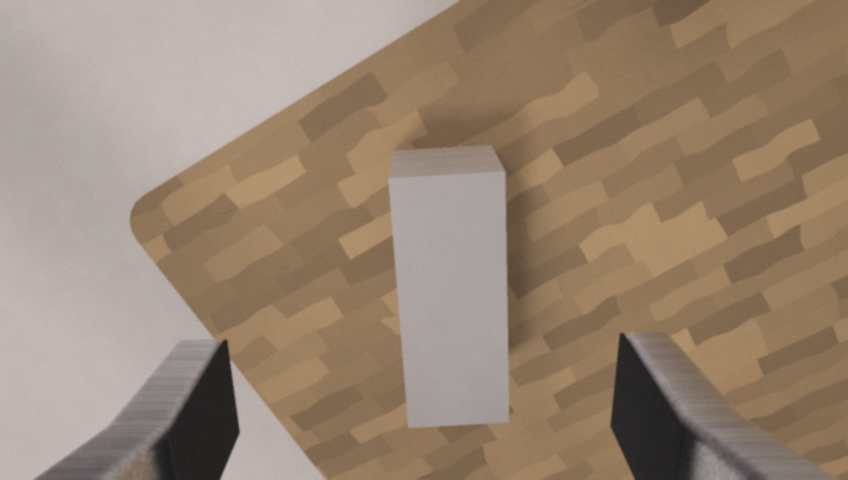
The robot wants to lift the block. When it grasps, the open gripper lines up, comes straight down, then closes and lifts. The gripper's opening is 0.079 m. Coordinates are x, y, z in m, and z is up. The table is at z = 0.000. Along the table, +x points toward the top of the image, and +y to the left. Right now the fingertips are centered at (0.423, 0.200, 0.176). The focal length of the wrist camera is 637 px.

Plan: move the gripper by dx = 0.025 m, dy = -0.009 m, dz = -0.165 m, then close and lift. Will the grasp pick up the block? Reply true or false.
false
